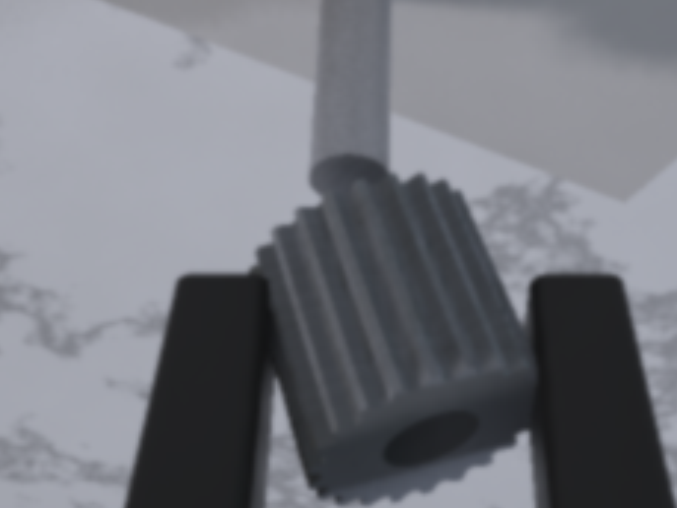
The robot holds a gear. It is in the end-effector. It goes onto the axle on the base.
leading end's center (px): [361, 246]
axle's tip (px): [349, 179]
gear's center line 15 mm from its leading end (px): [412, 387]
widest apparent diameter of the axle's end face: 81 px
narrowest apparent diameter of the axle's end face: 50 px
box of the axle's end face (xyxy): [308, 154, 390, 203]
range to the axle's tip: 13.1 cm
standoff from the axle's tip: 0.007 m
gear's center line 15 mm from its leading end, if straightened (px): [357, 393]
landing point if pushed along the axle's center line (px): [362, 184]
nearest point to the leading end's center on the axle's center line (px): [347, 241]
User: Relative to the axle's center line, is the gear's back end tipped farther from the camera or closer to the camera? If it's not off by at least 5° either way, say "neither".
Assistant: neither
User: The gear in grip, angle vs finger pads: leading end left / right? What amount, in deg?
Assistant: left, 19°
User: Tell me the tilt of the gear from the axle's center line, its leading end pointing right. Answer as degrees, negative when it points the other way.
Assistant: -19
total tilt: 19°
